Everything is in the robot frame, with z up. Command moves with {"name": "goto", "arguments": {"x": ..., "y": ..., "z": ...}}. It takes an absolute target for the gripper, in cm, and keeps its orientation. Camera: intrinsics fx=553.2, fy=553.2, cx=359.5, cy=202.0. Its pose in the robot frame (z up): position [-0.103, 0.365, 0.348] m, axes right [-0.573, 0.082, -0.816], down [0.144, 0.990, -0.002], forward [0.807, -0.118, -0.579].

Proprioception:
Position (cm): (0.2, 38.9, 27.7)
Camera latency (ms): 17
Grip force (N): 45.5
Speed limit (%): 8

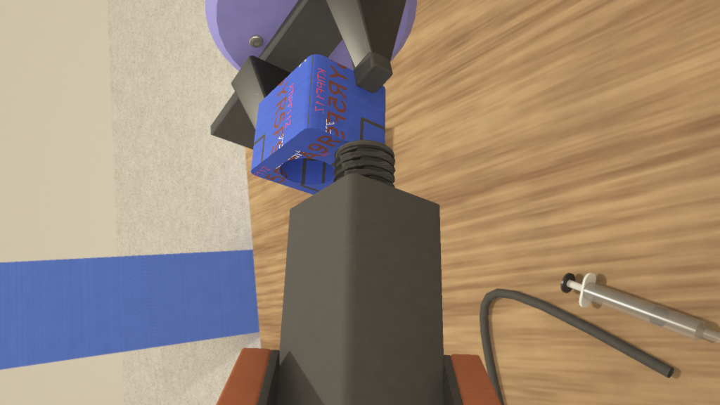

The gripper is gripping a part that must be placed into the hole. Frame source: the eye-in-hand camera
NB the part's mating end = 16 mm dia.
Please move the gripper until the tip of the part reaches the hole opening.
{"name": "goto", "arguments": {"x": 2.7, "y": 38.9, "z": 28.0}}
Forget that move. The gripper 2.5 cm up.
{"name": "goto", "arguments": {"x": 0.2, "y": 38.9, "z": 30.2}}
